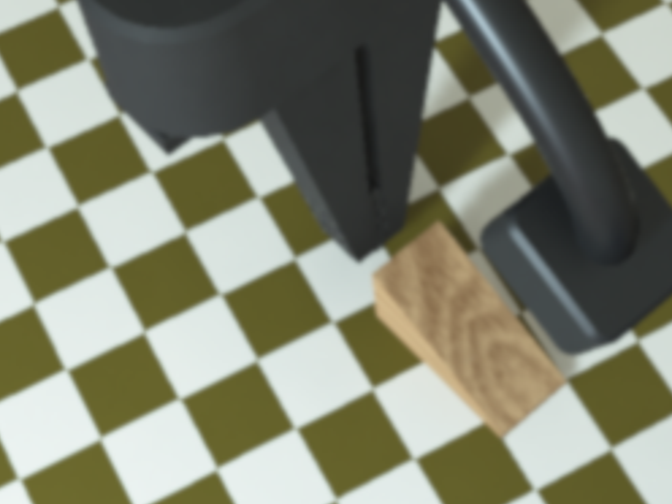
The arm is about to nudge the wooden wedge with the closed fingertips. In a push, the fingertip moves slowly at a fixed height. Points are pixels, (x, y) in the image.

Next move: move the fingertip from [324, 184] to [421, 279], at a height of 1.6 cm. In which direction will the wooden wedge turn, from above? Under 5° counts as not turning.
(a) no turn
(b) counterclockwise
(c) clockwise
a
